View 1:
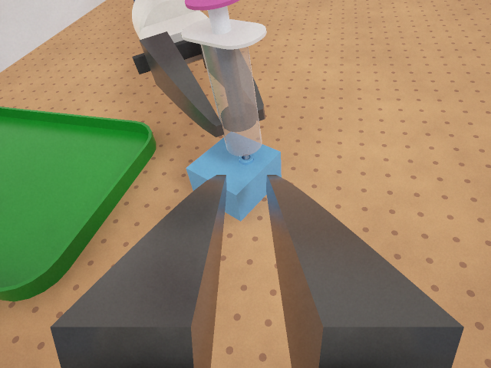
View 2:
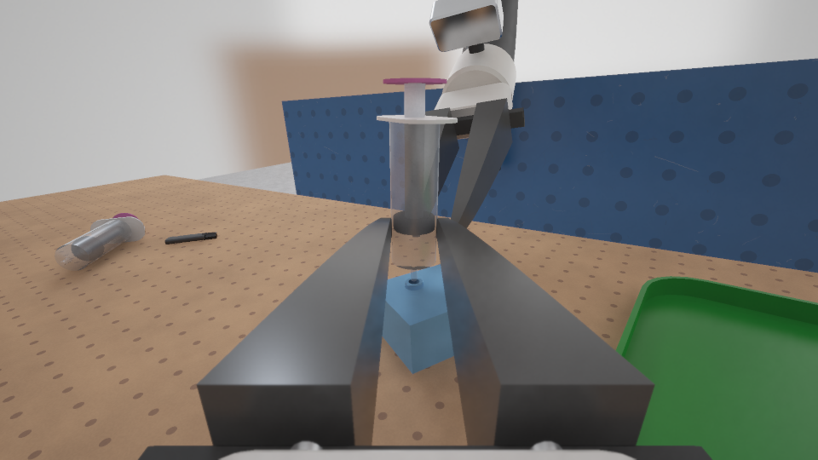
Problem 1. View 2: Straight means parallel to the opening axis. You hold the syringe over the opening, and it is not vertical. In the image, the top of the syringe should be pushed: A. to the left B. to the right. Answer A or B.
A
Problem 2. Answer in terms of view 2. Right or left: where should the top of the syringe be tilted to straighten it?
left
